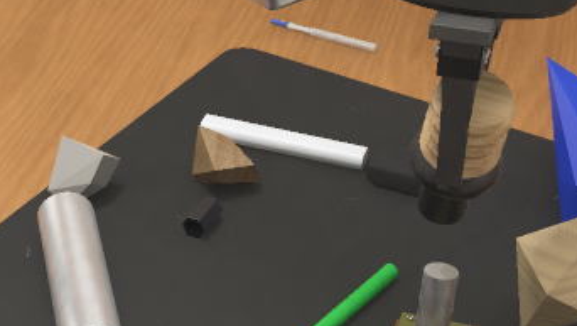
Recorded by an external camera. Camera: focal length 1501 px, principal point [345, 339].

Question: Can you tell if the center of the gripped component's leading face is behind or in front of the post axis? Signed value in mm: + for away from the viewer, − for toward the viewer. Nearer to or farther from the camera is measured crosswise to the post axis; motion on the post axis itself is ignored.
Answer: +1.5
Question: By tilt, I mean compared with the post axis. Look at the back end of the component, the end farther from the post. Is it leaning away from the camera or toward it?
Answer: Toward it
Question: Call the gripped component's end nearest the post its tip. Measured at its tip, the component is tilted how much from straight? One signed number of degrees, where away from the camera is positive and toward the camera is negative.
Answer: +24°
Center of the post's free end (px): [441, 271]
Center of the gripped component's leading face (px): [441, 205]
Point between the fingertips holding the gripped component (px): [455, 168]
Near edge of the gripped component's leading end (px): [437, 224]
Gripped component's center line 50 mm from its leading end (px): [465, 129]
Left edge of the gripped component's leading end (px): [417, 200]
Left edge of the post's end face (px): [424, 268]
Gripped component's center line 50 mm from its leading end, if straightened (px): [458, 98]
